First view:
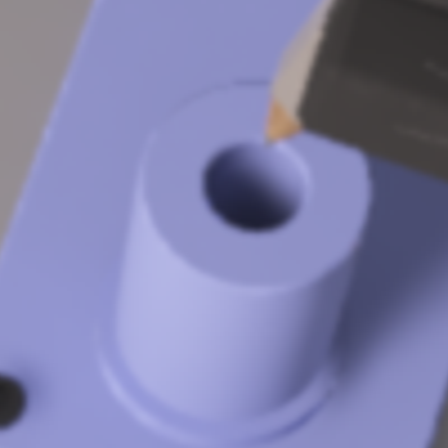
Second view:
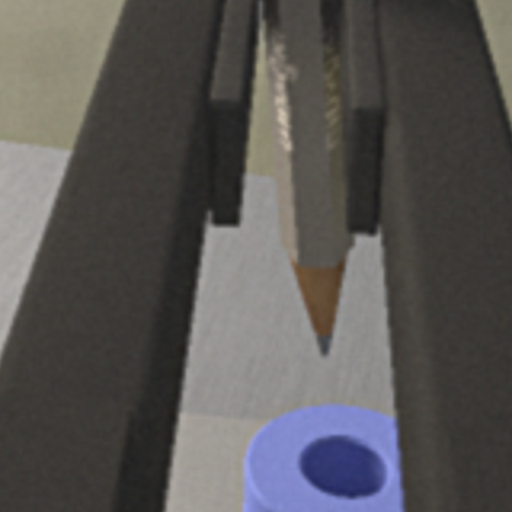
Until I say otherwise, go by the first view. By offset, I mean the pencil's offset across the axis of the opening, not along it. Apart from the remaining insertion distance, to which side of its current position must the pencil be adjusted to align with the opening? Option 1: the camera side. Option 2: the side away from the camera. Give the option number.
2

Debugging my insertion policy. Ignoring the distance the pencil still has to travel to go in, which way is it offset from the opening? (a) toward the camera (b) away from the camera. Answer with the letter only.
a

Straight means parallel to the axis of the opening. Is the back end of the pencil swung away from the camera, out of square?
No

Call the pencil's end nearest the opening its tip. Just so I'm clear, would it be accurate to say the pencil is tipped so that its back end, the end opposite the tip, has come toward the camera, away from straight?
Yes

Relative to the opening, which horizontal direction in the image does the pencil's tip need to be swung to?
Right

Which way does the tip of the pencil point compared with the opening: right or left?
Left

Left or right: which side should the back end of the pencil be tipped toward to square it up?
Left
